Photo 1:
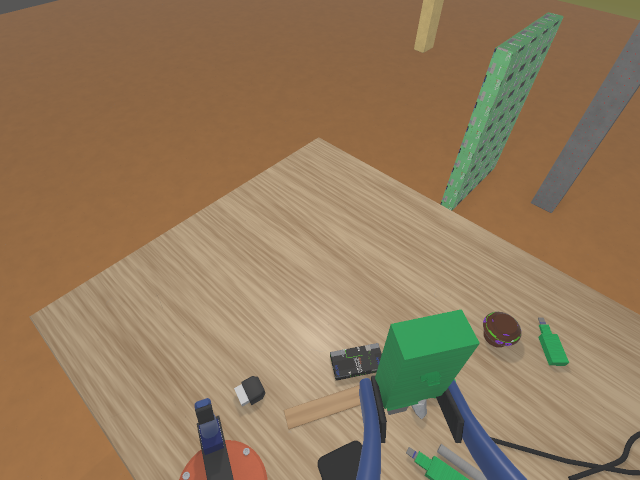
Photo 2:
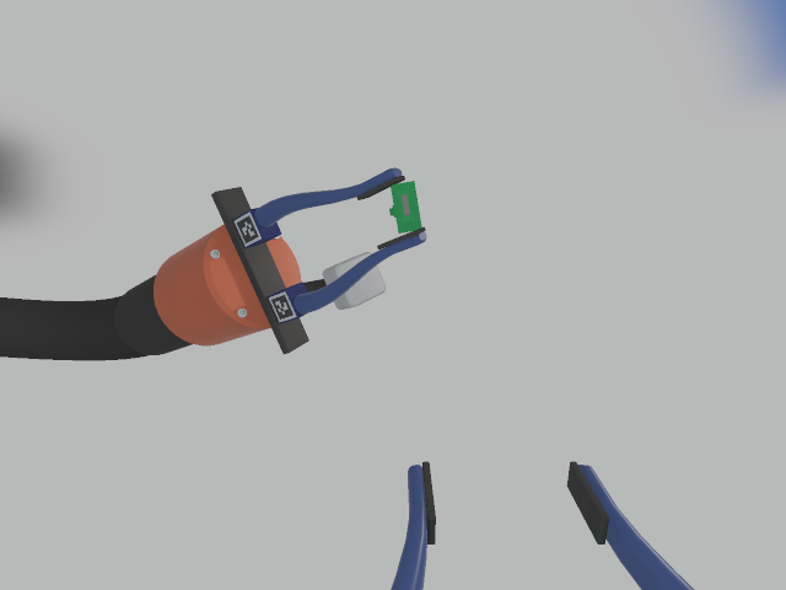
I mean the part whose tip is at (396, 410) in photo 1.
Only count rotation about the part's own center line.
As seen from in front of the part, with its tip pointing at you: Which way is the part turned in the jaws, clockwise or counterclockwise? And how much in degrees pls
13° clockwise
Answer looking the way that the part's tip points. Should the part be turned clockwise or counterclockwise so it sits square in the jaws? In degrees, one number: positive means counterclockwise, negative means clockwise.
-13
